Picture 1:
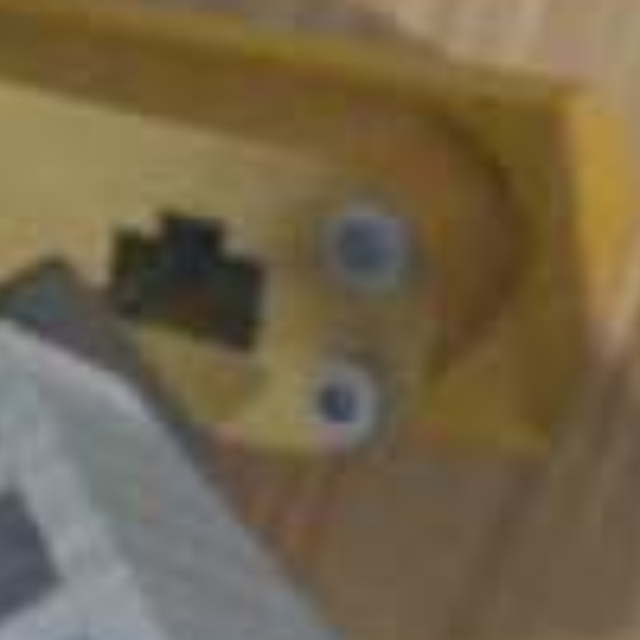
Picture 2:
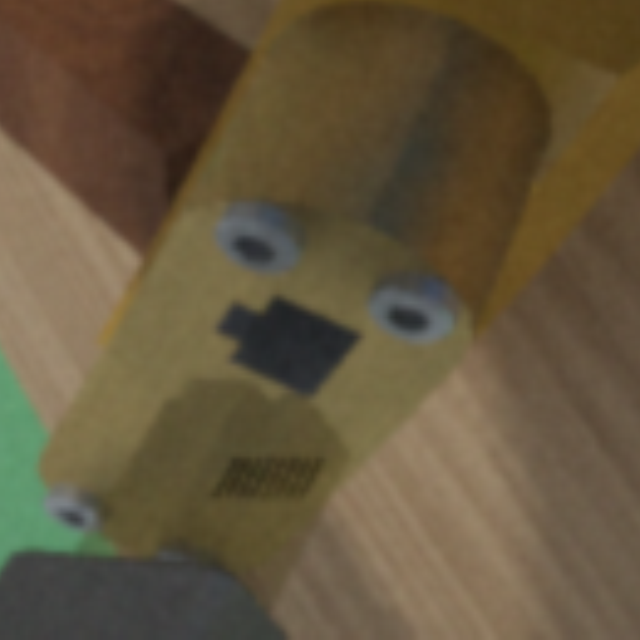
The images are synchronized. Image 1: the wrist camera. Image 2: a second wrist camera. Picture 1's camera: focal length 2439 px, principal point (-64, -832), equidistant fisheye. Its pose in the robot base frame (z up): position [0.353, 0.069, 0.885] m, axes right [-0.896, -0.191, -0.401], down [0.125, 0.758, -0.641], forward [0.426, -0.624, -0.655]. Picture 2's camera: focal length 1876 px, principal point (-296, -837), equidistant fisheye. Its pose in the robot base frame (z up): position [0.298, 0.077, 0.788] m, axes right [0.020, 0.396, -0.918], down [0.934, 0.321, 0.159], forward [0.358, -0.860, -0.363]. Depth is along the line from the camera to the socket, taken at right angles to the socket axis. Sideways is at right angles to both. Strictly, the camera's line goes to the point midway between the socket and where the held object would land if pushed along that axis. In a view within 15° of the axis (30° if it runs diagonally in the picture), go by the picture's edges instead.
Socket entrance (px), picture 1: (184, 289)
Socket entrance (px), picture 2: (293, 348)
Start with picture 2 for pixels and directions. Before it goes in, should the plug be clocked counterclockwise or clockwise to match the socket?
counterclockwise
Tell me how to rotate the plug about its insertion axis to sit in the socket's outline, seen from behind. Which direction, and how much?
Counterclockwise, 42 degrees
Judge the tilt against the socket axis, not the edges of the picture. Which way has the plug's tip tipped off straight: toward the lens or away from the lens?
Away from the lens, by 3°.
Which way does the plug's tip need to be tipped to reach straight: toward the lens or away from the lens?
Toward the lens, by 3°.
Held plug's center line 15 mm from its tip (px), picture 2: (157, 603)
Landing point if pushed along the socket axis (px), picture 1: (245, 303)
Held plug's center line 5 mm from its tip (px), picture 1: (155, 361)
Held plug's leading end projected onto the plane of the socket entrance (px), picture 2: (312, 321)
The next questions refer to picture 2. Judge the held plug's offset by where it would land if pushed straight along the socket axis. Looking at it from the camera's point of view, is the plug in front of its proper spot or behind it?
front
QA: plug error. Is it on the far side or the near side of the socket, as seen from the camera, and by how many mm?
Near side, 4.7 mm
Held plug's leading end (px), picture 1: (187, 340)
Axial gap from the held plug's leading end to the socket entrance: 9.0 mm
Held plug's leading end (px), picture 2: (259, 424)
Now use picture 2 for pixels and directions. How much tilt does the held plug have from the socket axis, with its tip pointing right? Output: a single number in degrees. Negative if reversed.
+1
